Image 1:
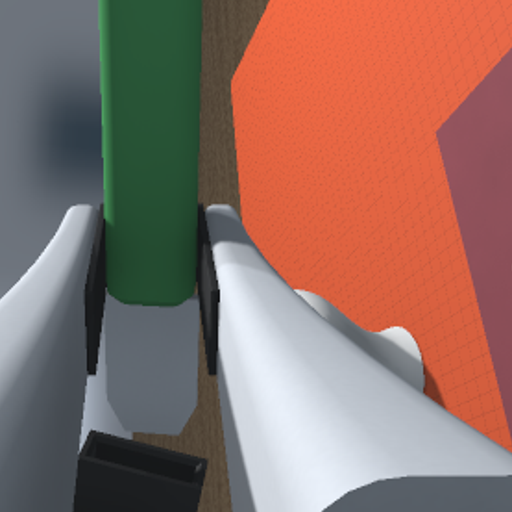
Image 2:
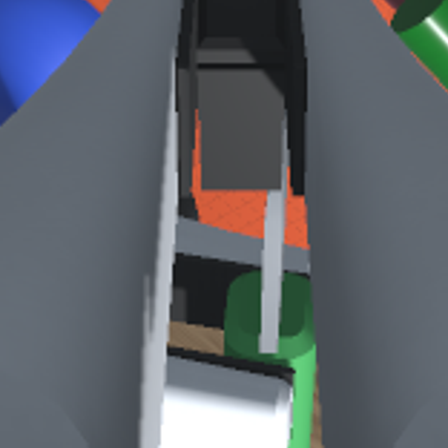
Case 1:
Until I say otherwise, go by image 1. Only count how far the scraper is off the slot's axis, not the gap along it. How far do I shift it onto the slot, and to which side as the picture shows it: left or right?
0.7 mm to the left

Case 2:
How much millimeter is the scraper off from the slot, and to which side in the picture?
0.7 mm to the right

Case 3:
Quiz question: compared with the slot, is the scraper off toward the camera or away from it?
Away from it

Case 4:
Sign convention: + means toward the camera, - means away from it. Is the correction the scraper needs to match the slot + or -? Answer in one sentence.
The correction is +.

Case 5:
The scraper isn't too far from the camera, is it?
Yes, it is.

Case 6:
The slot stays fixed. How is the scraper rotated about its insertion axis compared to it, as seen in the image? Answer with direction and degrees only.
counterclockwise 4.6 degrees

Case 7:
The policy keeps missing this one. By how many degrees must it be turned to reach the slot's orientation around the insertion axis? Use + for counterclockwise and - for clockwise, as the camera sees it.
-4.6°

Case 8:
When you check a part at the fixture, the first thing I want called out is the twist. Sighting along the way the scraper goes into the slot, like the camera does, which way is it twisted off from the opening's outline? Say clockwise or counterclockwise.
counterclockwise

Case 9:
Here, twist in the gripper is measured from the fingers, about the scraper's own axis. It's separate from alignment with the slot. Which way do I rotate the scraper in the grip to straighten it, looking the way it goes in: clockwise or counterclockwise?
counterclockwise

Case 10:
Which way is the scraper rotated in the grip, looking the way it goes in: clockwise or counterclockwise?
clockwise

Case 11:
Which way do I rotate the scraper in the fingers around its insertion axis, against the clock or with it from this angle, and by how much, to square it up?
Against the clock, 7.3°

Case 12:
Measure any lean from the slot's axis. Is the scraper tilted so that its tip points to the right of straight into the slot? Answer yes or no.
yes

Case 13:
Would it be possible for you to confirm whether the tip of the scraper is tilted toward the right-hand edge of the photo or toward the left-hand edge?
It is tilted toward the right-hand edge.
